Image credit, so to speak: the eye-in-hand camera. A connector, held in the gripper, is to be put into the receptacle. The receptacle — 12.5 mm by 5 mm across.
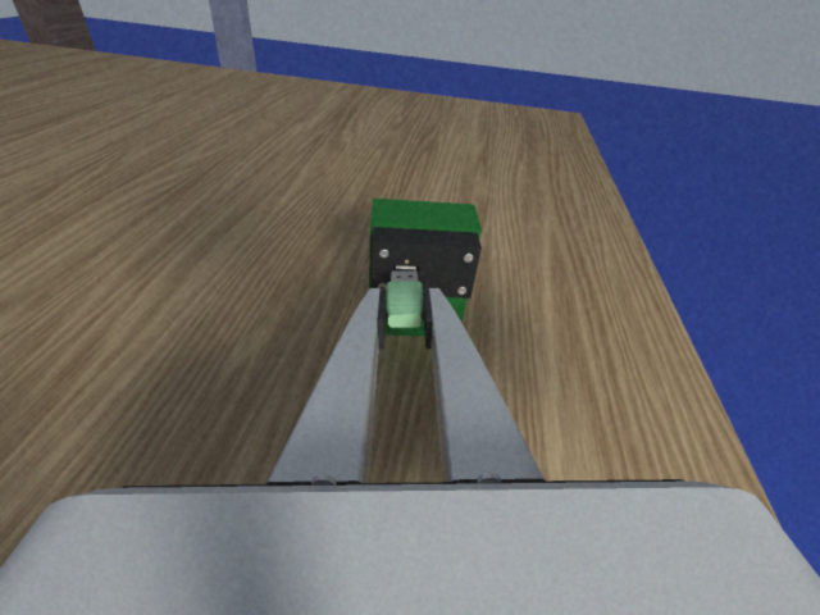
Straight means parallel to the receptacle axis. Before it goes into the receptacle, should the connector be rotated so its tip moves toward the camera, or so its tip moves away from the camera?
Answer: It should be rotated so its tip moves toward the camera.
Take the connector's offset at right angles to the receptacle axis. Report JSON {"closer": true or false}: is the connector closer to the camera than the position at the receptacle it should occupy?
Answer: {"closer": true}
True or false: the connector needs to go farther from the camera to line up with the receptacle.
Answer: True
